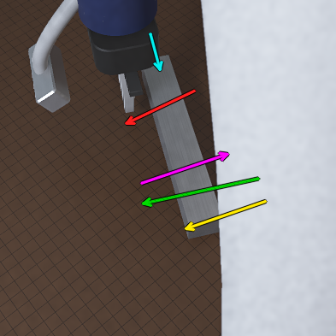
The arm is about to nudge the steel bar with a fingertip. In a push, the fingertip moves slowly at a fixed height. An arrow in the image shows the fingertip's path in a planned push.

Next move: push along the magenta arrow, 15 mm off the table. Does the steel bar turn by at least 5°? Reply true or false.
true

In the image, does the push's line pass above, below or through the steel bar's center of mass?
Below it

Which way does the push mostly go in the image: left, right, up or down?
right
